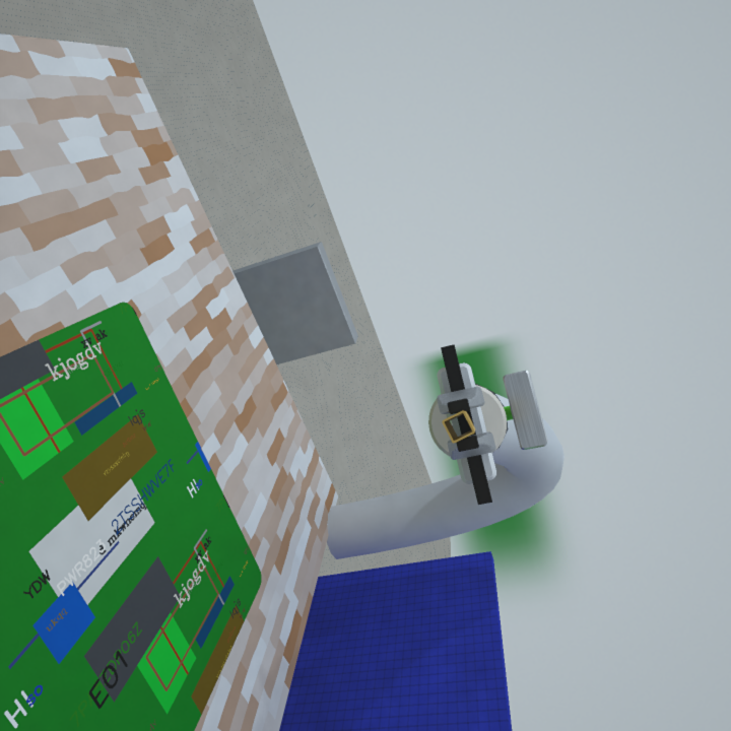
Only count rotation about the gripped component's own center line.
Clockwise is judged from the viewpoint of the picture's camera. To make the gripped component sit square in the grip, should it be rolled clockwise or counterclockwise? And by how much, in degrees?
Clockwise, 14°
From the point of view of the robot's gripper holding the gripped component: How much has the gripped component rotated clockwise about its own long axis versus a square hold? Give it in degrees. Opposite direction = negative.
14
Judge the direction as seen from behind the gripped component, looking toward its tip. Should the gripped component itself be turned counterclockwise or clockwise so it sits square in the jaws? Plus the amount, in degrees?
Counterclockwise, 14°
